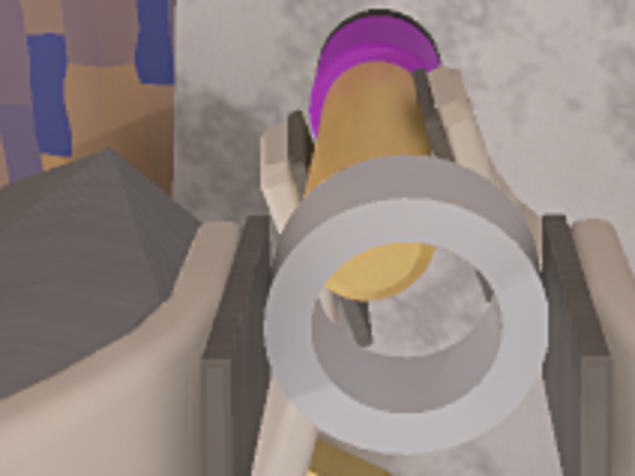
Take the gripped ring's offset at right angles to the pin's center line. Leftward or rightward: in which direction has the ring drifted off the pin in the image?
Rightward

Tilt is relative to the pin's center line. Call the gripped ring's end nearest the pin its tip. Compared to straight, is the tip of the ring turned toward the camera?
Yes

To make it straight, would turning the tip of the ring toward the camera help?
No

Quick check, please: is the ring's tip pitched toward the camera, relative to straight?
Yes

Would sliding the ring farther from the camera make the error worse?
No
